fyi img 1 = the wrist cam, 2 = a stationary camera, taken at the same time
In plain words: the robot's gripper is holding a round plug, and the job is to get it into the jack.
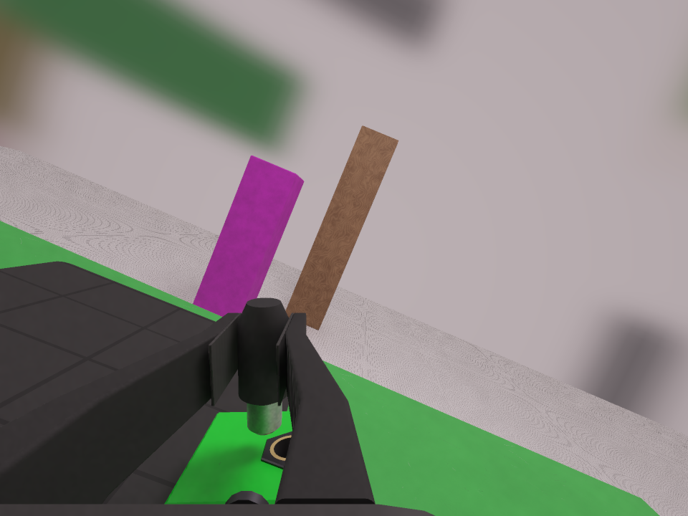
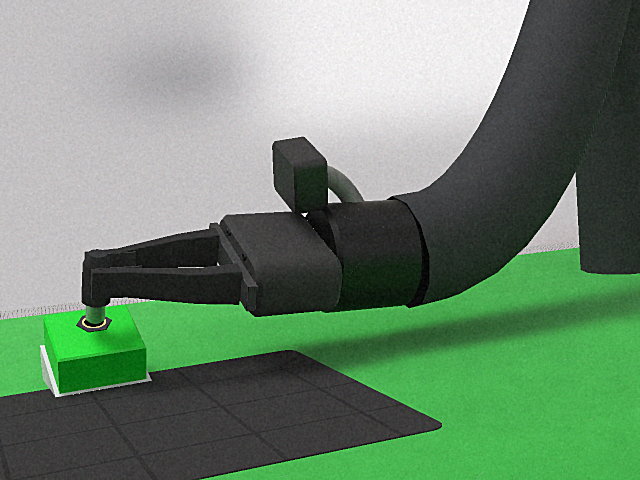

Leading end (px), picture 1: (264, 427)
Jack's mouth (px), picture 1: (291, 447)
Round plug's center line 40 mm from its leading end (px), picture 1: (264, 319)
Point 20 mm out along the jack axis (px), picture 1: (290, 393)
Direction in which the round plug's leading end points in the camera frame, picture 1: [-0.03, 0.99, 0.17]
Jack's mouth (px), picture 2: (94, 321)
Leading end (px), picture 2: (95, 320)
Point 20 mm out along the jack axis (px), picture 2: (93, 294)
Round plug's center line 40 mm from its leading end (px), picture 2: (97, 262)
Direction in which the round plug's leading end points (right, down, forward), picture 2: [-0.13, 0.91, 0.40]
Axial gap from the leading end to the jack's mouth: 6.9 mm
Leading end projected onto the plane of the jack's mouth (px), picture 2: (95, 329)
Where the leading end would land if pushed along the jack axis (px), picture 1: (265, 446)
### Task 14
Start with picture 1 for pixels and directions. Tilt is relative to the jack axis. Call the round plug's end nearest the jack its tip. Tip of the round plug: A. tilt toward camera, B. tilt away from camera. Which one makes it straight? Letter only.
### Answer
A
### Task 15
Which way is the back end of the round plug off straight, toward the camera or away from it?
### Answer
Toward the camera, by 4.0°.
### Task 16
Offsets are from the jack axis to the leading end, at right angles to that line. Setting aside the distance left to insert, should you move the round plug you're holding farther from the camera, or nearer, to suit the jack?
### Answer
Nearer
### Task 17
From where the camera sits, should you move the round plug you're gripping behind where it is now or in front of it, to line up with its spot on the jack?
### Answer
In front
